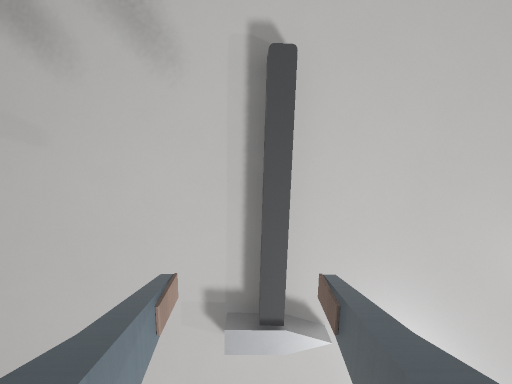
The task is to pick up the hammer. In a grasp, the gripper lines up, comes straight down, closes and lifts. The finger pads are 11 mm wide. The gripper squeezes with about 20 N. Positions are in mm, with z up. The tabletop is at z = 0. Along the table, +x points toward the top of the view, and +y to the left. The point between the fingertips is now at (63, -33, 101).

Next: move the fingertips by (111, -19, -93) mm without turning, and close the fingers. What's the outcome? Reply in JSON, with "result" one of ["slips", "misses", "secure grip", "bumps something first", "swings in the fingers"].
{"result": "swings in the fingers"}

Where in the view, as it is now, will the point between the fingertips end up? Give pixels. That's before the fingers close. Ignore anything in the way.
(275, 73)

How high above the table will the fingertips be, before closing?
8 mm
